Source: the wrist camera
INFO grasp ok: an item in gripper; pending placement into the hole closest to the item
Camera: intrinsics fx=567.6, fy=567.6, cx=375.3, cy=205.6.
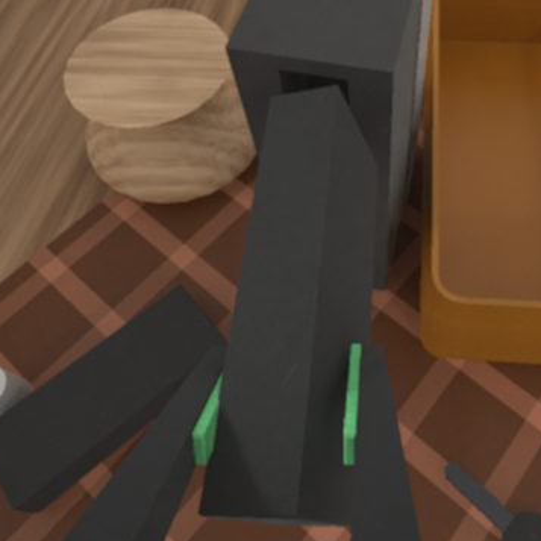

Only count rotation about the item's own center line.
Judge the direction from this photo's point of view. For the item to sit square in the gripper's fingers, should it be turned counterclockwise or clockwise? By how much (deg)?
clockwise, 16 degrees
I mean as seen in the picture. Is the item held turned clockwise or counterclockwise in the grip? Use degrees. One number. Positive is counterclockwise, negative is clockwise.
16
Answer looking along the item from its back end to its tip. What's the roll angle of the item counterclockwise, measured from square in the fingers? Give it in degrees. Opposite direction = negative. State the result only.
16
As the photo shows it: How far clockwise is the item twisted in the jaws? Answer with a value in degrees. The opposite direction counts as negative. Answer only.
-16
